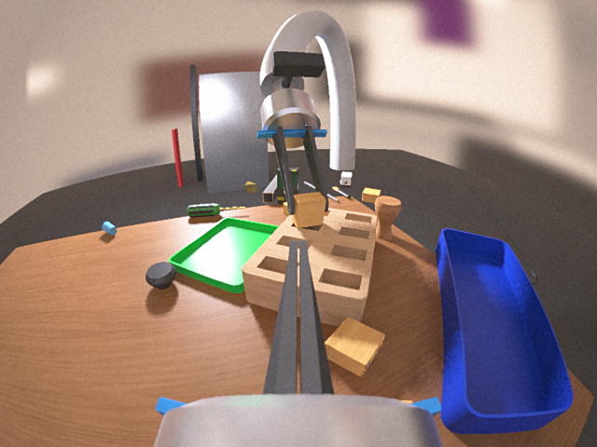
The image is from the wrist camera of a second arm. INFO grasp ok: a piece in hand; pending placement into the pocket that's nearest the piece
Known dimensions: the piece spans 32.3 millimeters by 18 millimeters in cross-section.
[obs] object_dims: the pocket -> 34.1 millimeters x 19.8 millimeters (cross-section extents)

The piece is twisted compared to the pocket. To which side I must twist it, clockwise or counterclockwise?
Clockwise
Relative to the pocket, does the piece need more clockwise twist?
Yes.
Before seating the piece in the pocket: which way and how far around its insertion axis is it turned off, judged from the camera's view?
counterclockwise 38°
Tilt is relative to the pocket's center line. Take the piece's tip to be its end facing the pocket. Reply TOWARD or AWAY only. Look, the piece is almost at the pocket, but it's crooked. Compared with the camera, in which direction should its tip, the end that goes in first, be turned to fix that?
TOWARD
